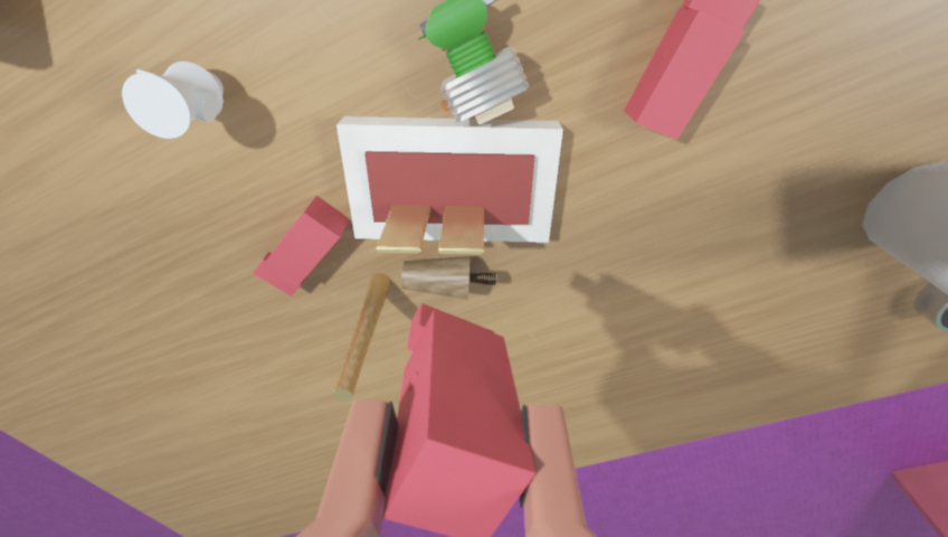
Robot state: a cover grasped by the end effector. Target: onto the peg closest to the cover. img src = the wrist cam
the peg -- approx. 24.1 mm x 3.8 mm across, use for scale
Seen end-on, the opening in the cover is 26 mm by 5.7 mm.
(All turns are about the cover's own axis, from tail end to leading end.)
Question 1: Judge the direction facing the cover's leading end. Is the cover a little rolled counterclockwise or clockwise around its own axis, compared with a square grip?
Counterclockwise
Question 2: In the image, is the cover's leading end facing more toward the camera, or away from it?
Away
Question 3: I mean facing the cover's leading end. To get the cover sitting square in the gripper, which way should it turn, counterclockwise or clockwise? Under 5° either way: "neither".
Clockwise
